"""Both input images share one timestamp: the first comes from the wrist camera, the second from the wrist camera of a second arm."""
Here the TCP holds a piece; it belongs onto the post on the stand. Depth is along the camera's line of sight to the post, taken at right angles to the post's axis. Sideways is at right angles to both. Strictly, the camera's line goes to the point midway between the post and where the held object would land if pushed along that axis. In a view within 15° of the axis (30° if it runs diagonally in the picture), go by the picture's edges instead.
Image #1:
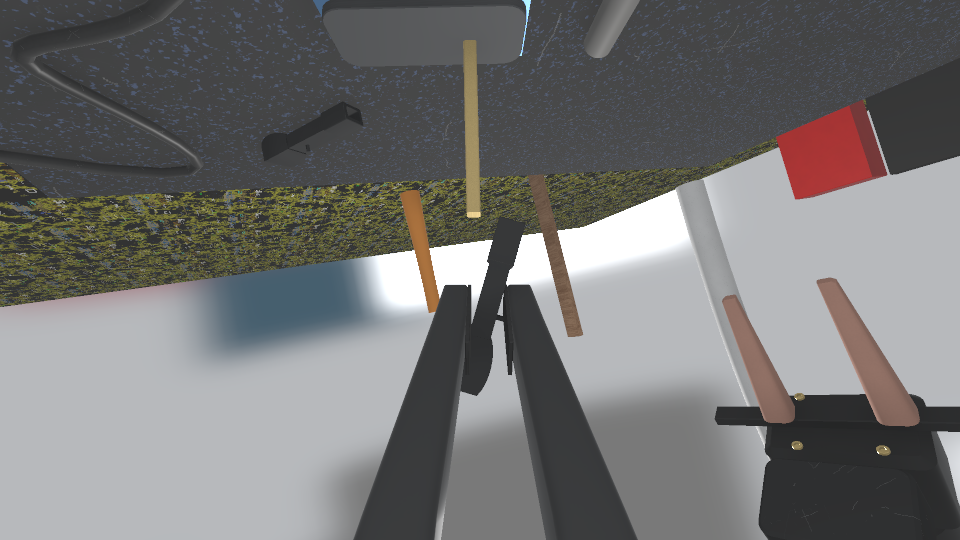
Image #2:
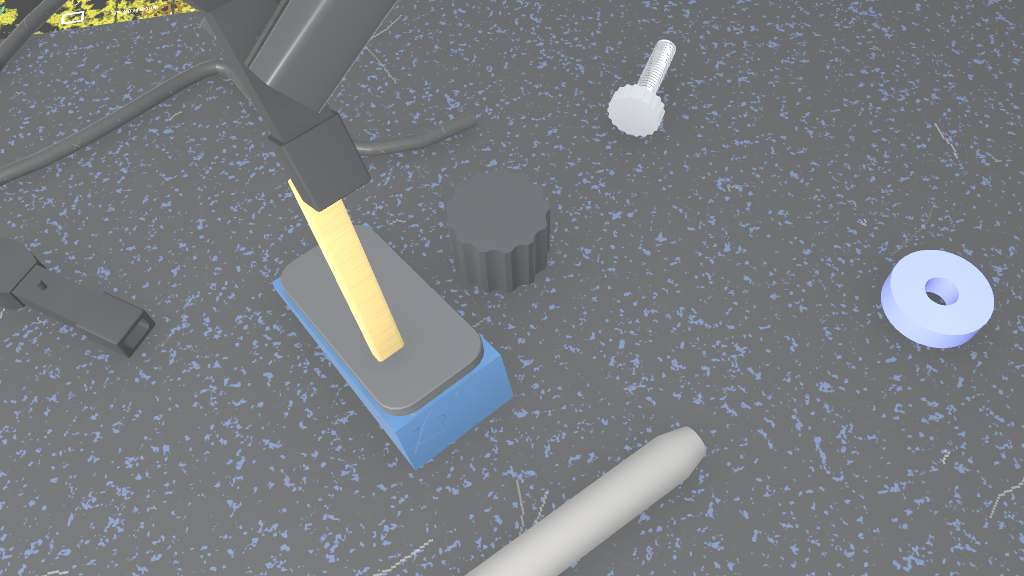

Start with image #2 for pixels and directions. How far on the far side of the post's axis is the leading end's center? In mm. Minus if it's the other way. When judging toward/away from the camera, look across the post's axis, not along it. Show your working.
Image #2: leading end at [337, 190], post at [308, 176]
Image #1: leading end at [511, 223], post at [473, 214]
Let g be the gap along the axis, d the offset away from image #2's camera, and s the offset to the right in image #2
s ≈ 4.4 mm
In image #2 it looks -5.1 mm out along the axis: 0.79 g + 0.61 d - 0.01 s = -5.1
In image #1 it looks 13.9 mm across the axis (right is positive): -0.97 d + 0.23 s = 13.9
Solving: g = 3.9 mm, d = -13.3 mm
Answer: -13.3
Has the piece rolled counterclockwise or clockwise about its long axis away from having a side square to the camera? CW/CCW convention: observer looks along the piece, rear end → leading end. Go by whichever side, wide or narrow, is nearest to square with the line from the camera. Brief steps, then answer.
Across its leading end, its midline runs from [310, 207] to [364, 174]
Square to the camera, that would run from [308, 205] to [366, 176]
So it's rolled about 12° counterclockwise
Answer: counterclockwise
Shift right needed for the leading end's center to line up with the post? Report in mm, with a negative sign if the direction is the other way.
-4.4
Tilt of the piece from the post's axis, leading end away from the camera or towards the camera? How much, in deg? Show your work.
If it were straight, the piece would be seen about 51° from end-on
It's seen about 67° from end-on
Its rear end leans 67 - 51 = 16° away from the camera, so its leading end points towards the camera
Answer: towards, 16°
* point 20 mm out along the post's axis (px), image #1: [474, 267]
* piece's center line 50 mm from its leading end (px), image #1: [474, 354]
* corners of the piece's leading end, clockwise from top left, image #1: [499, 215], [525, 223], [522, 230], [497, 223]
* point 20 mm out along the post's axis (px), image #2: [275, 104]
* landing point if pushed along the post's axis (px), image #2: [343, 203]
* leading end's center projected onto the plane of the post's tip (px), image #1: [510, 213]
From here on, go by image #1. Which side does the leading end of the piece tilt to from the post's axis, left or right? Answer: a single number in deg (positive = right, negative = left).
17
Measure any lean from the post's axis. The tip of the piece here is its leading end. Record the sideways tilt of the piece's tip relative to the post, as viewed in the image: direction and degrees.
Right, 17°
